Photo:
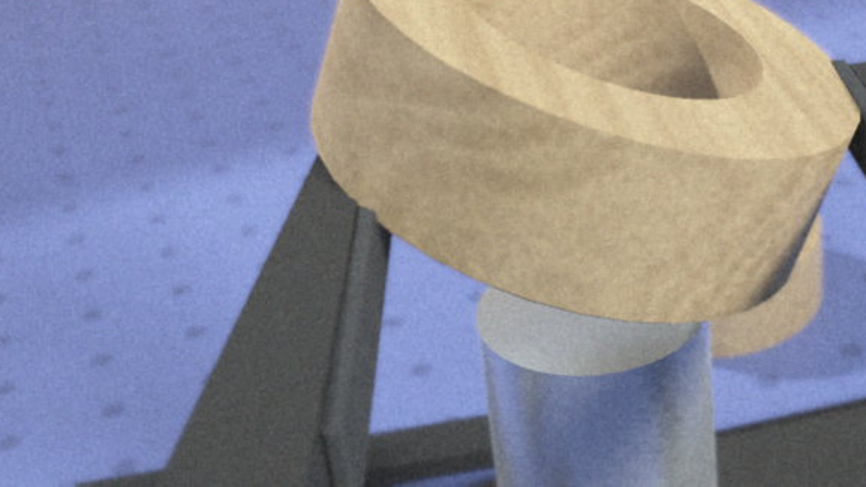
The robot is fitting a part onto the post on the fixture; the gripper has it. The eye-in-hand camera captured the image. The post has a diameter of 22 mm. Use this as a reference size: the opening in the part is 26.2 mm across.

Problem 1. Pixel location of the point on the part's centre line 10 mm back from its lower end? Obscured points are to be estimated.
[595, 66]
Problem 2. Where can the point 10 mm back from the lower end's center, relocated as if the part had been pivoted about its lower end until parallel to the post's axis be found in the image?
[549, 61]
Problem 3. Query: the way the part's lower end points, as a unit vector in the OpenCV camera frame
[-0.31, 0.87, 0.38]
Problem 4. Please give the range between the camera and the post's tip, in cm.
12.5 cm
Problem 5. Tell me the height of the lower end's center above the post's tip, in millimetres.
17.1 mm
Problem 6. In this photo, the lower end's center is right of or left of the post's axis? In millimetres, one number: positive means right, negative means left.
-1.8
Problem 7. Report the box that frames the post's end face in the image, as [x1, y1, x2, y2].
[475, 243, 708, 375]
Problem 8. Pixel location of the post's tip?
[592, 304]
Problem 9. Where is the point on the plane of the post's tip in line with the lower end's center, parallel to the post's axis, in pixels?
[575, 336]
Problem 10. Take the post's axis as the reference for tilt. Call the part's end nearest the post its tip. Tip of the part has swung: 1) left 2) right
1
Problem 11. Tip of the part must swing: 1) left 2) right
2
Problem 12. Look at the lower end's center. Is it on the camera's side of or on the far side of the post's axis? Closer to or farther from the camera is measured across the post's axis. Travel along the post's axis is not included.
camera's side
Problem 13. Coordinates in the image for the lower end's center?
[559, 169]
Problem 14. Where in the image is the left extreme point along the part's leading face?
[312, 106]
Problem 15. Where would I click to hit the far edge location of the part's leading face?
[553, 67]
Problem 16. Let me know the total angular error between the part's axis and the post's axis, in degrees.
21.9°
